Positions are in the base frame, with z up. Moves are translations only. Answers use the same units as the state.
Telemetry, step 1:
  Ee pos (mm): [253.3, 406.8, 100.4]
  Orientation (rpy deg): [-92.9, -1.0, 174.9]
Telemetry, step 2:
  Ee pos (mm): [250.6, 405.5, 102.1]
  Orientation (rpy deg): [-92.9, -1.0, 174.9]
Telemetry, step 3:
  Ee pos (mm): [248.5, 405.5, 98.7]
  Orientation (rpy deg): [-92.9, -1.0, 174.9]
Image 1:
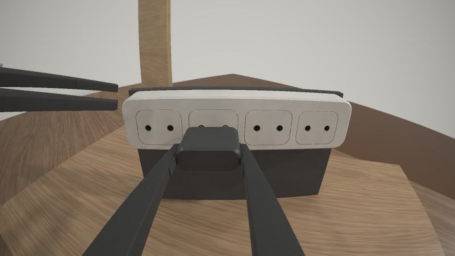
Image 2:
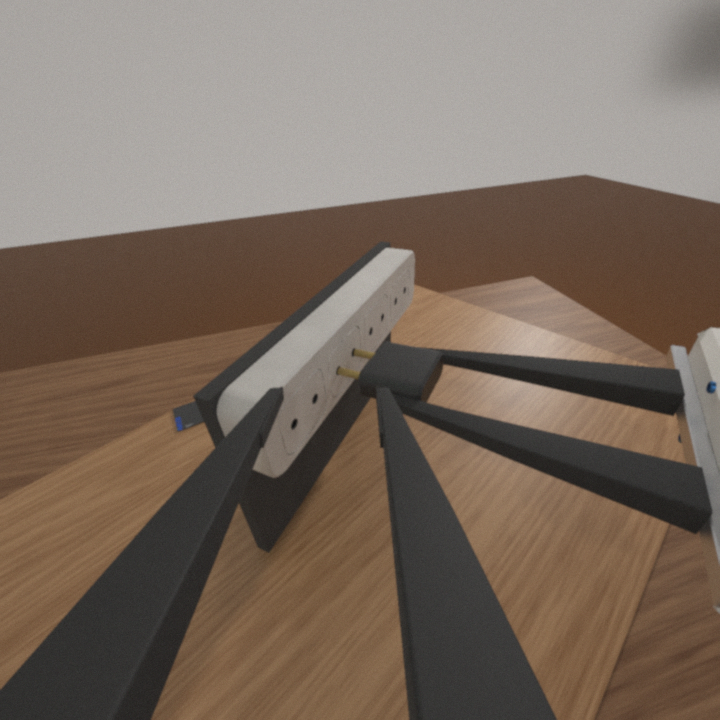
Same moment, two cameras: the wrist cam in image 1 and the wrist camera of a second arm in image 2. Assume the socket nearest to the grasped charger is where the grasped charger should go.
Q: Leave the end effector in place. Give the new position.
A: [248.5, 405.5, 98.7]
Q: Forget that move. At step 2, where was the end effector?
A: [250.6, 405.5, 102.1]
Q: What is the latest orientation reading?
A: [-92.9, -1.0, 174.9]
